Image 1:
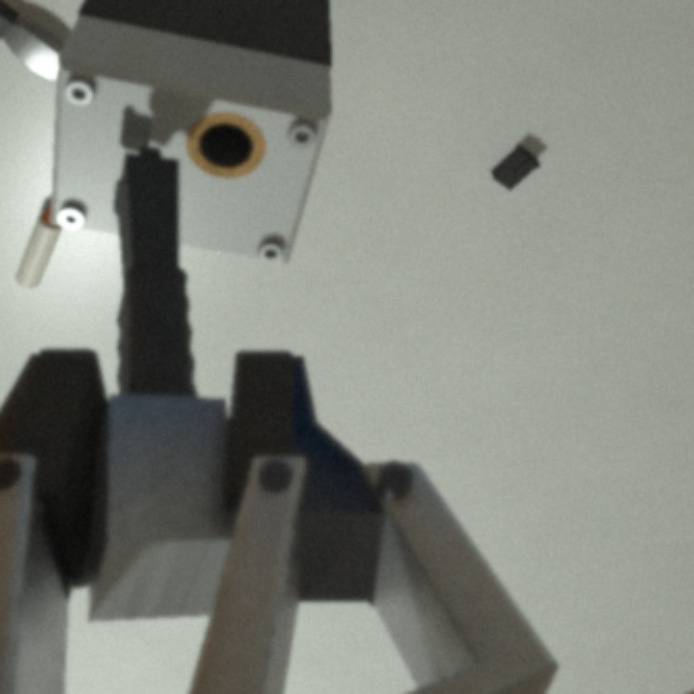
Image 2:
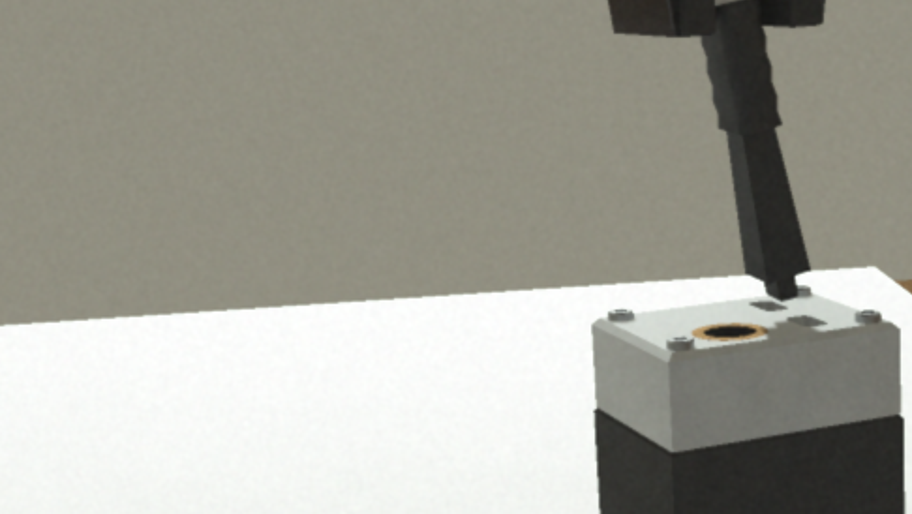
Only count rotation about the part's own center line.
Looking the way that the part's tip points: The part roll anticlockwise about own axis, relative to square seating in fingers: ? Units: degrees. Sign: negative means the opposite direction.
-16
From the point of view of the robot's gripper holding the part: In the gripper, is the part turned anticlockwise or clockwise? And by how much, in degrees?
clockwise, 16°
